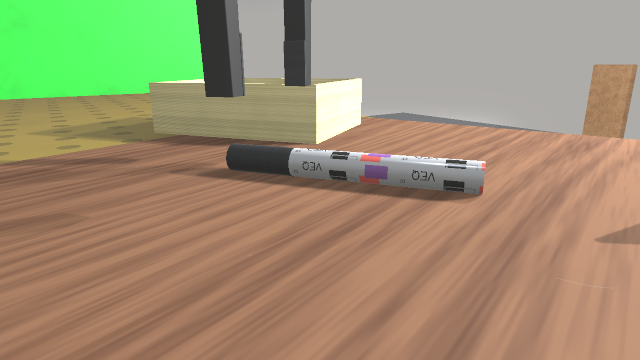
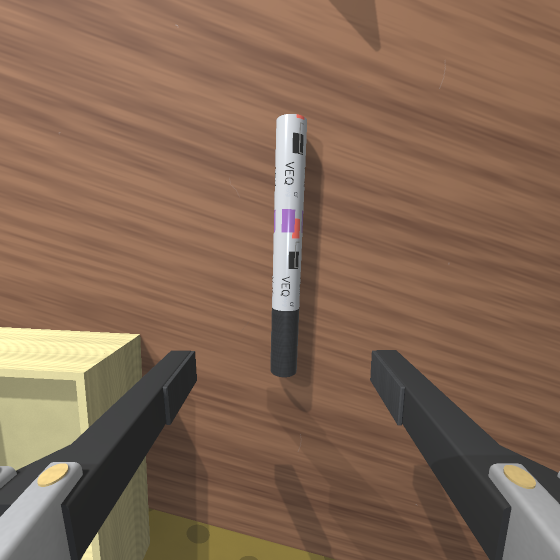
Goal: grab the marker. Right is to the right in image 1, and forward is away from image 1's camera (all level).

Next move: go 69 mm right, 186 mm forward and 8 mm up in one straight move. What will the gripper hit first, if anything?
Nothing
